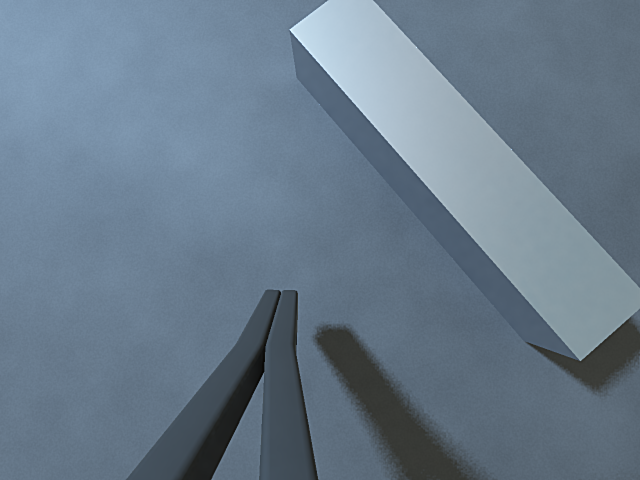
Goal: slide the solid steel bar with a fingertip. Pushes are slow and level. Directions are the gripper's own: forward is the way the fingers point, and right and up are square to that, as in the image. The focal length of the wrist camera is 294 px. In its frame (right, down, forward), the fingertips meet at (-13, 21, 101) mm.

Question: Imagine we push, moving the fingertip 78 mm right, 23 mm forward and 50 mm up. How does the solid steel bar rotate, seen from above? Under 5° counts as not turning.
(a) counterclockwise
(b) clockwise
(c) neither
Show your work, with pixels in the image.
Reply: The push goes from (281, 301) to (504, 149).
In the image, it goes mostly right.
The center of mass is at (443, 169). Projected to the push's height, it's at (450, 164).
The push's line passes below the center of mass.
Pushing right, below the center of mass, turns it counterclockwise.
Answer: a

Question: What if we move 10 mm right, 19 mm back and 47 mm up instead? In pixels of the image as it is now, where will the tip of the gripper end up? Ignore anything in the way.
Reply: (306, 166)
